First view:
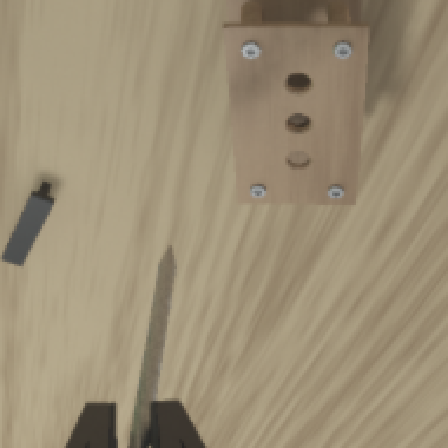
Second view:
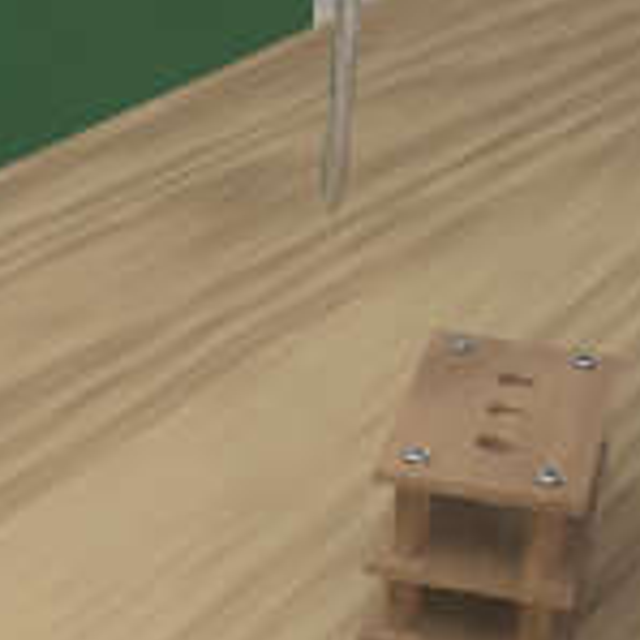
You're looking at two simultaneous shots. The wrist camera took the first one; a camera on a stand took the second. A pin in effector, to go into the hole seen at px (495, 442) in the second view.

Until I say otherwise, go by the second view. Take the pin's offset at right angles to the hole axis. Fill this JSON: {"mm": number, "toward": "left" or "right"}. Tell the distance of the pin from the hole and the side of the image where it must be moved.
{"mm": 27.3, "toward": "right"}
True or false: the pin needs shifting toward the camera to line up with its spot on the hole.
True
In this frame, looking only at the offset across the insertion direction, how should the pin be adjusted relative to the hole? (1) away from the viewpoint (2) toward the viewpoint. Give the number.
2
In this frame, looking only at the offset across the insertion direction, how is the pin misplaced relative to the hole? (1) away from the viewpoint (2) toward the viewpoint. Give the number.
1
